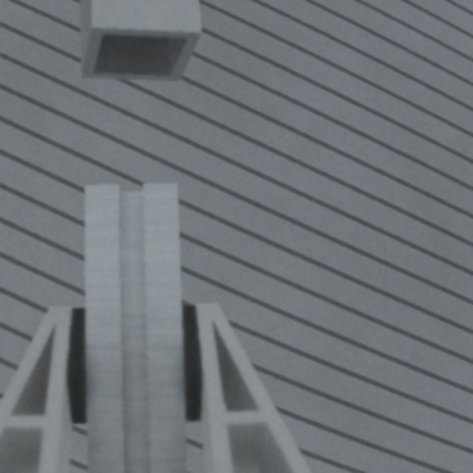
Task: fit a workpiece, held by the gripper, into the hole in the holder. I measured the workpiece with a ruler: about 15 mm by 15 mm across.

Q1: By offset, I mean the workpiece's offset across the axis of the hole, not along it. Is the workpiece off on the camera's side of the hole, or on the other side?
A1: the camera's side

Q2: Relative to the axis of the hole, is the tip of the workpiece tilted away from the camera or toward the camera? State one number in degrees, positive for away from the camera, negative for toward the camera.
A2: -2

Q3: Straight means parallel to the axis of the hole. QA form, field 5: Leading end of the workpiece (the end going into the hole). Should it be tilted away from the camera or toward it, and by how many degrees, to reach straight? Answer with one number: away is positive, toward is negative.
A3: 2°

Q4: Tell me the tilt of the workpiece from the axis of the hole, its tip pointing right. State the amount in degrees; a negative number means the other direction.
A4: 1

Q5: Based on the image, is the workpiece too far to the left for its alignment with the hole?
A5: Yes

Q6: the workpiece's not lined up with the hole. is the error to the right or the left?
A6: to the left

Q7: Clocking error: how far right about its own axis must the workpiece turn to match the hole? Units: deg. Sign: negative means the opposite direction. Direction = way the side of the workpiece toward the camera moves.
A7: 10

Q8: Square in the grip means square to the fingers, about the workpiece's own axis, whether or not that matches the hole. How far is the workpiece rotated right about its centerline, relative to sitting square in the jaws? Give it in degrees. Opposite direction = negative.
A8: 0

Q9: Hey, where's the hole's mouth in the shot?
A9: (138, 56)

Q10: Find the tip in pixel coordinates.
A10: (131, 197)

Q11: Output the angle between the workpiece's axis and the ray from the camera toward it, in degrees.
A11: 73°

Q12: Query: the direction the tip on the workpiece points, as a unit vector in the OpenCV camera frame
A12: [-0.03, -0.93, 0.36]

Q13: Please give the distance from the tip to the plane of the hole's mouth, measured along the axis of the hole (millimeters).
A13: 28 mm

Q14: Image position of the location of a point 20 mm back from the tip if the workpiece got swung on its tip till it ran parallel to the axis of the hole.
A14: (136, 312)

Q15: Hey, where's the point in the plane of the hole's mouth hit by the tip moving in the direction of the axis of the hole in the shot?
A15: (126, 51)

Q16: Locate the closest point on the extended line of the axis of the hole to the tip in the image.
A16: (145, 200)
